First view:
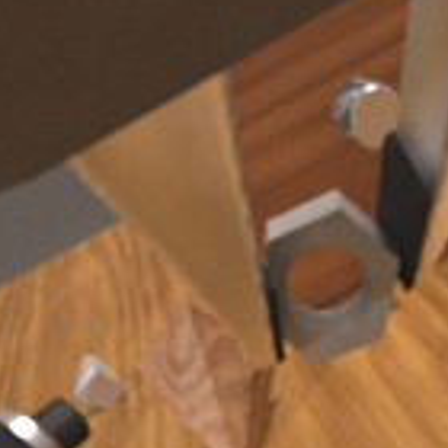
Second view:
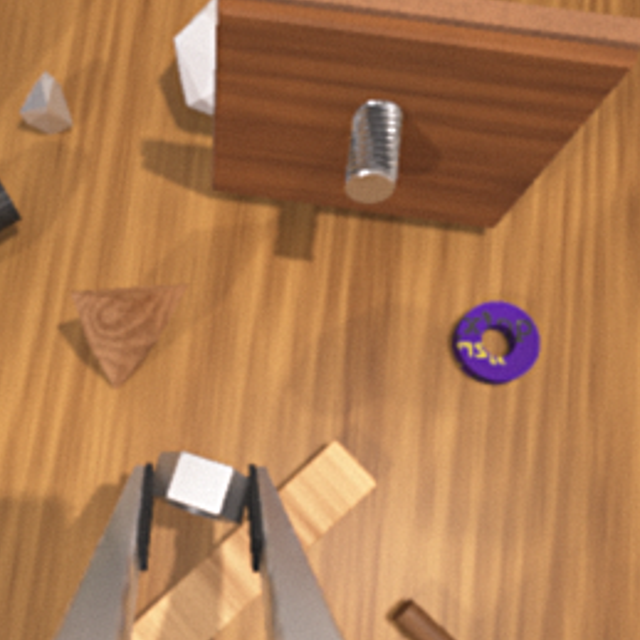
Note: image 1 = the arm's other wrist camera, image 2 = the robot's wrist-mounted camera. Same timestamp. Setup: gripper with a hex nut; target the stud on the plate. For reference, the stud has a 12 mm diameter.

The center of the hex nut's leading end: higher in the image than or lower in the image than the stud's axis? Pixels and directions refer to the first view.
lower
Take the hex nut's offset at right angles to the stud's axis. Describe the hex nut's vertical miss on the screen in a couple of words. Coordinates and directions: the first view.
Too far down
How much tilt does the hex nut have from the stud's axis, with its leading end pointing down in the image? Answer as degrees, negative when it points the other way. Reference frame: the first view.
-4
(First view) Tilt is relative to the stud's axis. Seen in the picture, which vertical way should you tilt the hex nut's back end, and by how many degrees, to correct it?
Up, 4°
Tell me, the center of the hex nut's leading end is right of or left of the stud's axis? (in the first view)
left
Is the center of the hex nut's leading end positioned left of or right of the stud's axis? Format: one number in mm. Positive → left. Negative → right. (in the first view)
26.1
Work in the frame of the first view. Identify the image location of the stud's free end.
[377, 117]
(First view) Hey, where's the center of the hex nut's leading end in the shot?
[325, 268]
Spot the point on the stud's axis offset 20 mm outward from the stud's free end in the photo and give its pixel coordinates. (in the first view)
[402, 128]
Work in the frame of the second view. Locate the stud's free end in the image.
[369, 188]
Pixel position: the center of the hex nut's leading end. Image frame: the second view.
[207, 466]
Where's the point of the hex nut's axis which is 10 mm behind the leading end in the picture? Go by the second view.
[193, 509]
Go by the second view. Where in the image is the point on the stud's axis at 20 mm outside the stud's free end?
[360, 267]
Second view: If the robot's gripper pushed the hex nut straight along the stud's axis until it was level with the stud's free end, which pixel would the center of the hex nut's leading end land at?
[248, 177]
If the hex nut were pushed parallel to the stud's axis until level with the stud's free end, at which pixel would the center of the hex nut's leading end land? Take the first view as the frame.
[262, 188]
